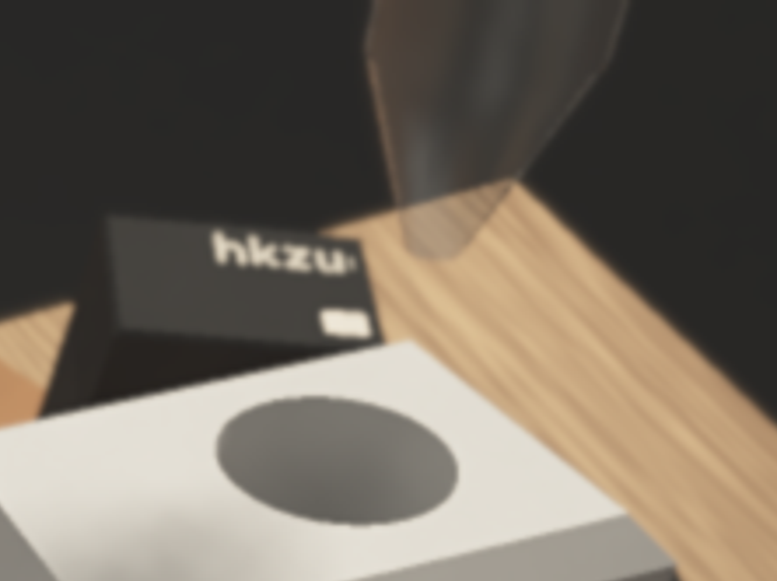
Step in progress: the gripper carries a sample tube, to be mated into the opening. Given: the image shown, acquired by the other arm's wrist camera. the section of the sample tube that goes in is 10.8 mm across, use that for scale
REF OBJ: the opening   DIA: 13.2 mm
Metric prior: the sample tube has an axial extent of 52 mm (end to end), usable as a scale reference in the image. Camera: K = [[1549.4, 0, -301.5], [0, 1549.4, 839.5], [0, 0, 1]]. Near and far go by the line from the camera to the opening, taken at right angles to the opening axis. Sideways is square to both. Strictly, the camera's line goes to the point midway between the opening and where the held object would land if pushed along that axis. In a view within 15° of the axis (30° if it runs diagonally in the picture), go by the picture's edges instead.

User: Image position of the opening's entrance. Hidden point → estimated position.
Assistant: x=335, y=457
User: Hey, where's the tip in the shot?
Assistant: x=433, y=249
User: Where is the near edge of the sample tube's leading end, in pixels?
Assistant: x=430, y=260
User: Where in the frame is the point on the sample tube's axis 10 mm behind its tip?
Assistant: x=486, y=42
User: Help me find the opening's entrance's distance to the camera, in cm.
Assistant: 9.8 cm
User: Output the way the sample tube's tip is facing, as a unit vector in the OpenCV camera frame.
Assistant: [0.07, 0.72, 0.69]
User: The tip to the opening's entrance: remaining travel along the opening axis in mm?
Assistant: 11.4 mm
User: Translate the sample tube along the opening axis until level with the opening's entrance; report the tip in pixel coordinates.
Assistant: x=374, y=441
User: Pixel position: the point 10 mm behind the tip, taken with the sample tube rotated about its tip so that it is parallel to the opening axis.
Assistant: x=495, y=46
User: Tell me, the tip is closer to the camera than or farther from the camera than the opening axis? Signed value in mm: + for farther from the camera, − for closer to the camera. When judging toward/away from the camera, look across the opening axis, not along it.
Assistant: 2.4
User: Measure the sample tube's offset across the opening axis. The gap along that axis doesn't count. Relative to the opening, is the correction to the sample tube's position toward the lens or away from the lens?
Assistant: Toward the lens
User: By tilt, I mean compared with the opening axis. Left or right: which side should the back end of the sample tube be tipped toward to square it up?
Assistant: Right
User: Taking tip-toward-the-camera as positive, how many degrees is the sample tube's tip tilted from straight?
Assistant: 2 degrees
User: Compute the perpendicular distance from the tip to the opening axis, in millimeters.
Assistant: 3.0 mm
